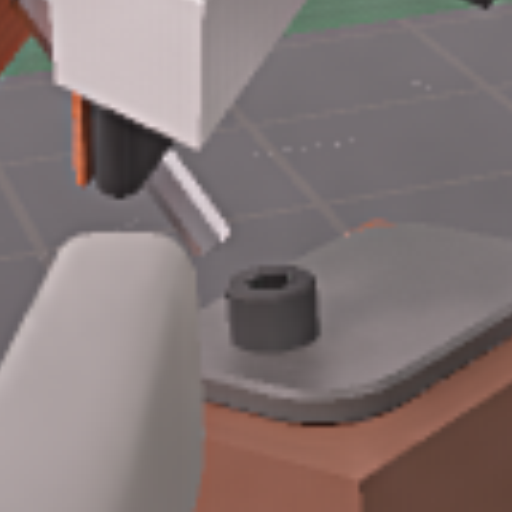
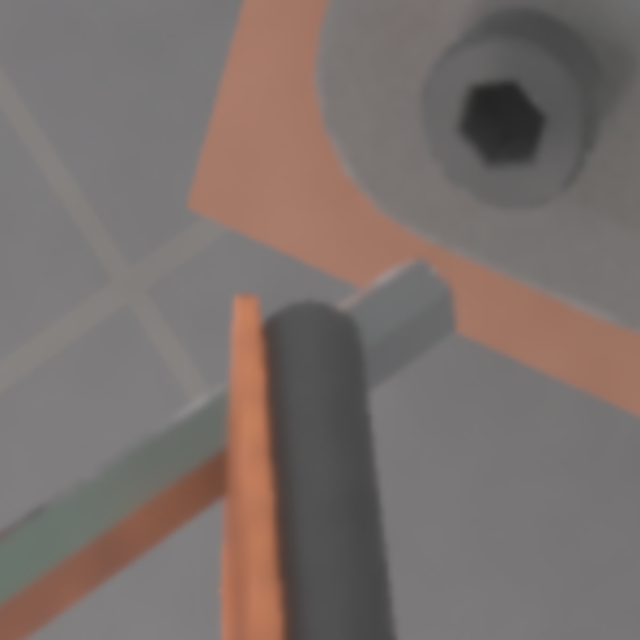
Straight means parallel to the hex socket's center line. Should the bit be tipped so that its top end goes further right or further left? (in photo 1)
right

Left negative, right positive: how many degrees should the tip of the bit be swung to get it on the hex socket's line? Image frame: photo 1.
-28.6°

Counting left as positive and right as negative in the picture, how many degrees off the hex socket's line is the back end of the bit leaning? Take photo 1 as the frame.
28.6°

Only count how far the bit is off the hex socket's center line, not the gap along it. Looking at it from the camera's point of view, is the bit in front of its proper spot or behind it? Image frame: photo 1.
front

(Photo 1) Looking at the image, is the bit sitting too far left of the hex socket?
Yes

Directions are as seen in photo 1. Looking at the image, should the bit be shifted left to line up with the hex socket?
No

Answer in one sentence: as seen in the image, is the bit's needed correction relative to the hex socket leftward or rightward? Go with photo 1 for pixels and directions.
Its needed correction is rightward.
